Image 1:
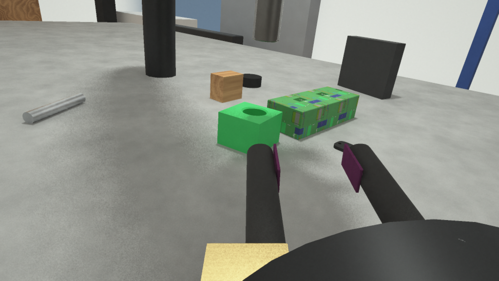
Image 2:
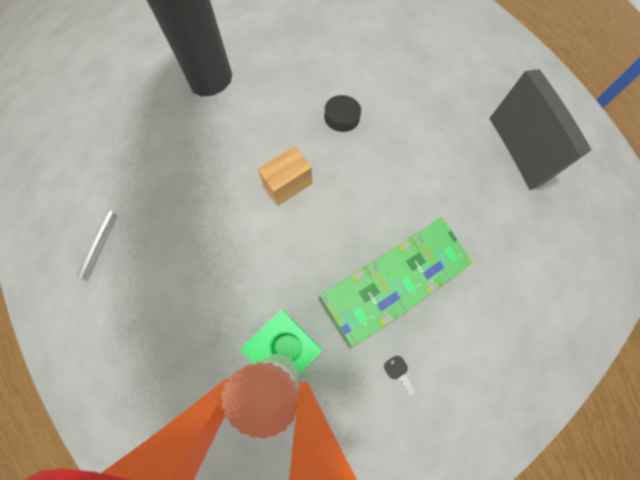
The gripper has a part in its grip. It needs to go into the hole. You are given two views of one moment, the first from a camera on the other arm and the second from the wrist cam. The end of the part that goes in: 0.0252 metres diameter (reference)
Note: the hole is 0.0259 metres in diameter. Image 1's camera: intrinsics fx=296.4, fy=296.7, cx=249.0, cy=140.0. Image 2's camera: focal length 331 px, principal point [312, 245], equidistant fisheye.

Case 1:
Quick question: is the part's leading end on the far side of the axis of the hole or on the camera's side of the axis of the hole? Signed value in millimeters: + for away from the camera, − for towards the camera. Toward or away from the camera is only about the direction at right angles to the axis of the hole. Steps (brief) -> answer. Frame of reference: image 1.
Tip at [265, 40], hole at [254, 111]
Gap along the axis ≈ 73.8 mm
Pushed straight in, it lands at [258, 114]
Its miss has a component of 3.1 px towards the camera
Scale that way ≈ 0.31 px/mm
Offset = 3.1 / 0.31 = 10.0 mm
Answer: -10.0
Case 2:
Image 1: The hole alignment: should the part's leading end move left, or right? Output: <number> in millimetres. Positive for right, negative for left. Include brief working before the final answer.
Tip at [265, 40], hole at [254, 111]
Gap along the axis ≈ 73.8 mm
Pushed straight in, it lands at [258, 114]
Its miss has a component of 3.7 px right
Scale that way ≈ 0.95 px/mm
Offset = 3.7 / 0.95 = 3.9 mm
Answer: -3.9
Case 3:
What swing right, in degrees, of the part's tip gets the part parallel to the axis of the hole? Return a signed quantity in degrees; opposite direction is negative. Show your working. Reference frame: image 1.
Tip at [265, 40]
30 mm back along its center line: [269, 5]
If it were straight, that would be at [268, 5]
The difference has a component of 0.2 px right
At about 1.12 px/mm, that's 0.2 / 1.12 = 0.2 mm
Its rear end leans asin(0.2 / 30) = 0° that way
Answer: 0
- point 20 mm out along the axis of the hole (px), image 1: [256, 92]
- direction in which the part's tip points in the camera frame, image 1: [-0.09, 0.90, 0.43]
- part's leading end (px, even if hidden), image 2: [277, 373]
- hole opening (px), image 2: [285, 348]
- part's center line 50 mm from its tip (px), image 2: [266, 390]
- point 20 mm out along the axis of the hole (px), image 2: [283, 350]
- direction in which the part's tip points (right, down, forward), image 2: [0.00, 0.22, 0.98]
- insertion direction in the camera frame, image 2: [0.00, 0.23, 0.97]
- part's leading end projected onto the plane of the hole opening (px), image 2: [286, 360]
